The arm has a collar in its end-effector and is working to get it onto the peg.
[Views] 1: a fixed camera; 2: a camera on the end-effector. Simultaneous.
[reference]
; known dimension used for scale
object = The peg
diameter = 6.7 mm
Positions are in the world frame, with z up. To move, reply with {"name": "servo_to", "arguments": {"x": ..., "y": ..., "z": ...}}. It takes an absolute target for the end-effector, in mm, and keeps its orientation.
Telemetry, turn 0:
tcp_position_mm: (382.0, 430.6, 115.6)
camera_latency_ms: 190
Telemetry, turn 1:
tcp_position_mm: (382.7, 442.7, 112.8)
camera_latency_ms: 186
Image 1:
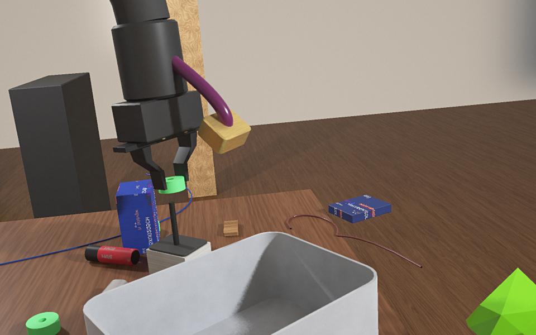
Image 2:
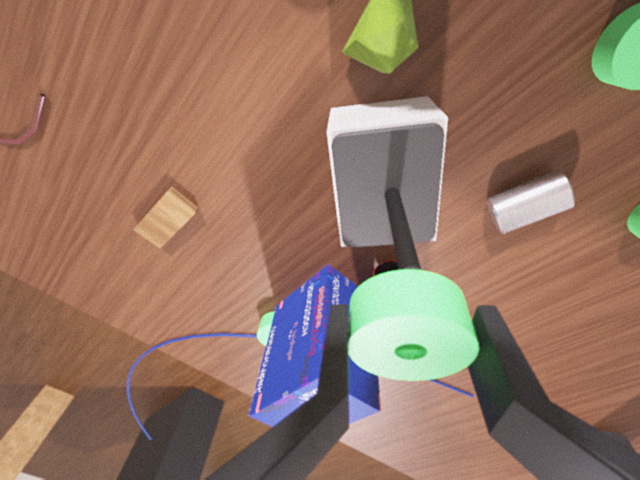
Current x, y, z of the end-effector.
(382.7, 442.7, 112.8)
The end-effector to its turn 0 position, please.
{"name": "servo_to", "arguments": {"x": 382.0, "y": 430.6, "z": 115.6}}
